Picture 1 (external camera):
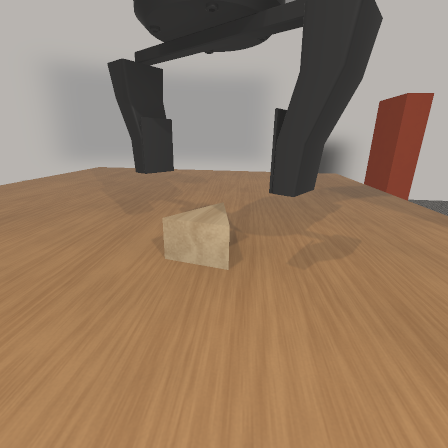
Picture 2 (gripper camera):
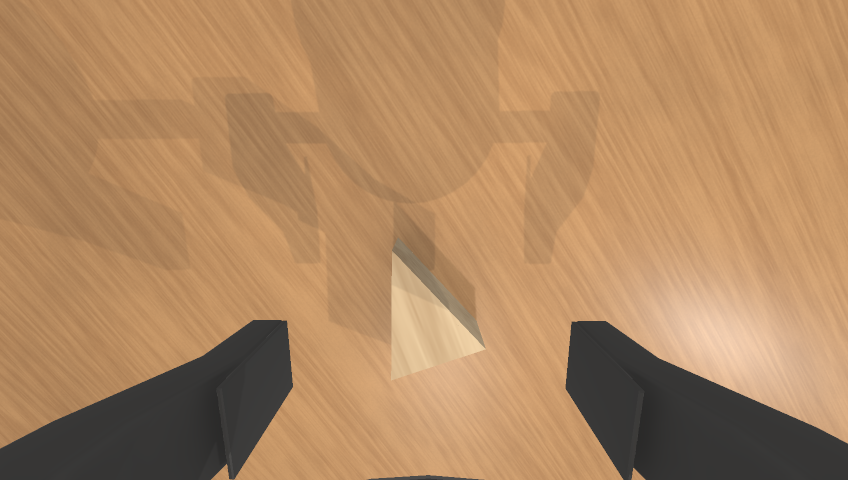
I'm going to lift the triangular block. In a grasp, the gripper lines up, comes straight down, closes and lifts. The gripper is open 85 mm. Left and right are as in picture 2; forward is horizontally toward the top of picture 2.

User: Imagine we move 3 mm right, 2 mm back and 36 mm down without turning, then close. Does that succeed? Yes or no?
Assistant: Yes

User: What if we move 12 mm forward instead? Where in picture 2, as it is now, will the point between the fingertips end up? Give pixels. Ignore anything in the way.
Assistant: [428, 317]

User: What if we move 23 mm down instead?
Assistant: [428, 321]

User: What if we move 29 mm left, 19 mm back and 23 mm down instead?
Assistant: [354, 367]

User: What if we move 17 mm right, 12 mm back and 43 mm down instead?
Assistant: [468, 326]

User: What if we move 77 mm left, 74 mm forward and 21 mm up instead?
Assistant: [51, 76]
